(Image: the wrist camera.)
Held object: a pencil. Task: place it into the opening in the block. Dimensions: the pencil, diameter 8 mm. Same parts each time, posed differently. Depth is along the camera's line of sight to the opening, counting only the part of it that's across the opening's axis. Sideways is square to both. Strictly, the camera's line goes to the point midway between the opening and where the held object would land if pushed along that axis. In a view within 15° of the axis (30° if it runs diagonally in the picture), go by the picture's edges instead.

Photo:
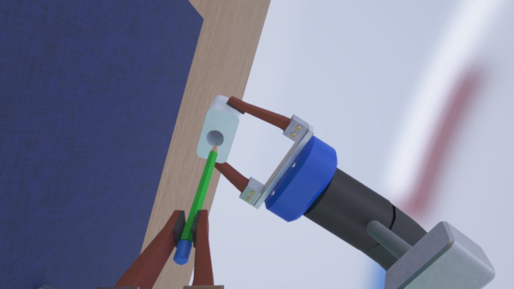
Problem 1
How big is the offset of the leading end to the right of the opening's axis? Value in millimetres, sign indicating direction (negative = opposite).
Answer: 2.8

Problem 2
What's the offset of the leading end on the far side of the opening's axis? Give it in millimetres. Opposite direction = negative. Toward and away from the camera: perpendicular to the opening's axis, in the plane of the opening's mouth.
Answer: 3.1
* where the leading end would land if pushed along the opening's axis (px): (216,142)
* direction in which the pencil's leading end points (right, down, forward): [0.05, -0.53, 0.84]
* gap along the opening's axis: 1.6 mm

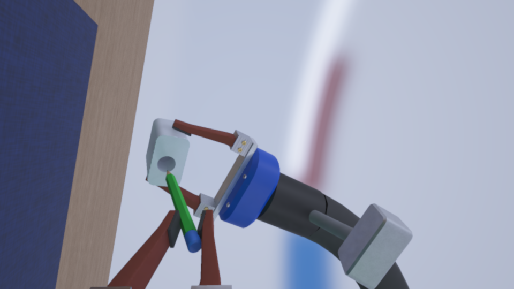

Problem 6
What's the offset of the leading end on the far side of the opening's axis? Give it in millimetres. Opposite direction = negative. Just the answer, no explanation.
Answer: 6.2
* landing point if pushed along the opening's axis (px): (167,170)
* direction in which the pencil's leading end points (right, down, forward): [-0.40, -0.26, 0.88]
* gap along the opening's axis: 0.2 mm

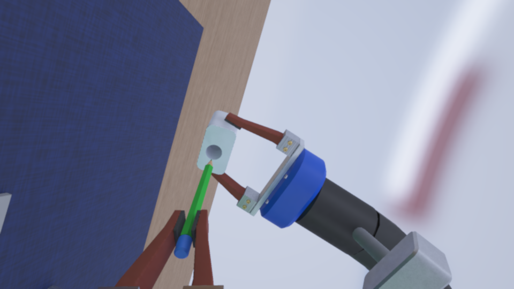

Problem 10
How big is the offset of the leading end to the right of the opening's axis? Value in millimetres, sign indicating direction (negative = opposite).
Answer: 0.0

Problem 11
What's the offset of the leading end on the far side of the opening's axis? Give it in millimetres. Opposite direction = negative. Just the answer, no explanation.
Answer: 0.0
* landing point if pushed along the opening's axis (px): (213,152)
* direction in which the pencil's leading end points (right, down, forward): [-0.01, -0.36, 0.93]
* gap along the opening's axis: 16.6 mm

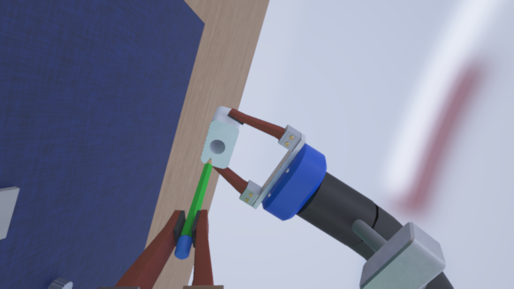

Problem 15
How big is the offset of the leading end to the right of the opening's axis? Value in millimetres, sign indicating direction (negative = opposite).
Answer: -2.9
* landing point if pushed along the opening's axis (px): (214,147)
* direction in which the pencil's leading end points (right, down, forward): [-0.01, -0.38, 0.92]
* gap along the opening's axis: 25.5 mm

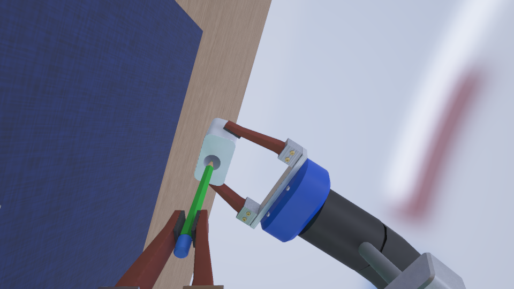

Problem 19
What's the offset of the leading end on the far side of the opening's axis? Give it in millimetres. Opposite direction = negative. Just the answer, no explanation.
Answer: -2.3
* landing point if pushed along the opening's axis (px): (212,160)
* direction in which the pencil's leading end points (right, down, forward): [0.00, -0.35, 0.94]
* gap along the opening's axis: 0.5 mm

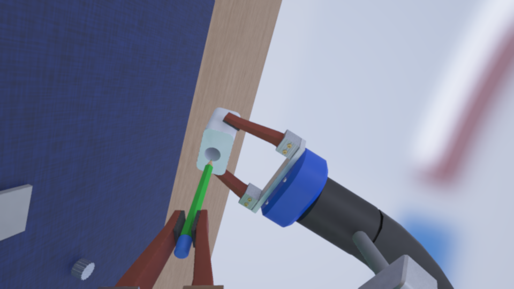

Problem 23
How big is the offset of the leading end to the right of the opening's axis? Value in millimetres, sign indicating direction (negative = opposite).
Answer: 0.9

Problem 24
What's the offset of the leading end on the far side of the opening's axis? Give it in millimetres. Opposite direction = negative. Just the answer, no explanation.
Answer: -3.6
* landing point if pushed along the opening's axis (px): (214,151)
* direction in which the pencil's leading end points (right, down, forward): [-0.01, -0.36, 0.93]
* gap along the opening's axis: 13.9 mm

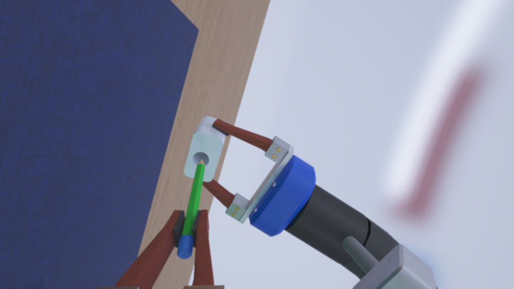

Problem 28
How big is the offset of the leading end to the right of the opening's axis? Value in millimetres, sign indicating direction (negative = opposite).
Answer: 0.9

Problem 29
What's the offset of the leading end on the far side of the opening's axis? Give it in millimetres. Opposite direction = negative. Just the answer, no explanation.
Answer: -6.1
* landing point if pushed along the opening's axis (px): (203,154)
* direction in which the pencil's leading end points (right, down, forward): [-0.09, -0.37, 0.92]
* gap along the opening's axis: 9.4 mm

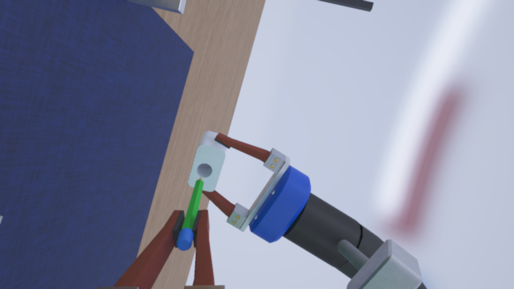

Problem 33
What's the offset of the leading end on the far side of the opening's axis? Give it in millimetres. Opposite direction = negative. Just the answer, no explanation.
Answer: -4.2
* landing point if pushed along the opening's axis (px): (204,166)
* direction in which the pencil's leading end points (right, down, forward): [-0.11, -0.17, 0.98]
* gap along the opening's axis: 26.3 mm
